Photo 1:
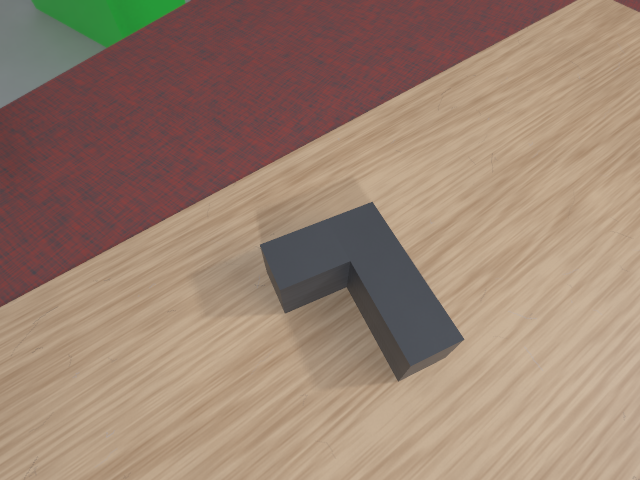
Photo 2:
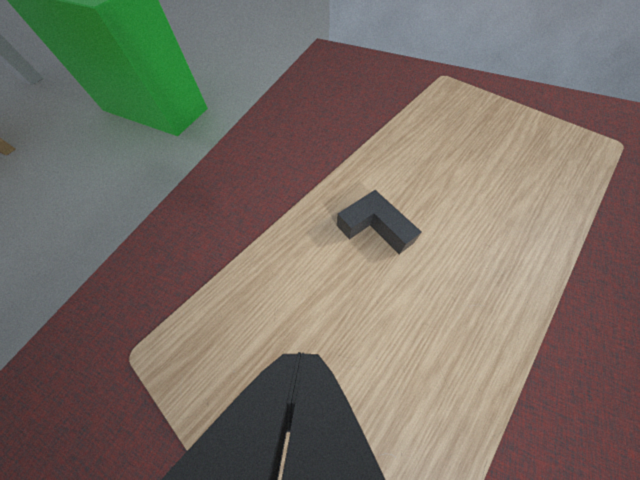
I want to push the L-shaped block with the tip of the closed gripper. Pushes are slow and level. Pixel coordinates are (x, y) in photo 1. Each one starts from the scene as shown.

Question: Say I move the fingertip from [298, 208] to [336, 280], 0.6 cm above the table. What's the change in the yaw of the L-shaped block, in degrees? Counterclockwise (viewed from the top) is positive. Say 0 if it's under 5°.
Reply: 18

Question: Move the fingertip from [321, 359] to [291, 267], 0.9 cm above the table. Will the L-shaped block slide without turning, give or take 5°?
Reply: No

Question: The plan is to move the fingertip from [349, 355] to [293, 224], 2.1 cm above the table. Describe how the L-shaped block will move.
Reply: It slides, and turns clockwise by about 45° (seen from above).
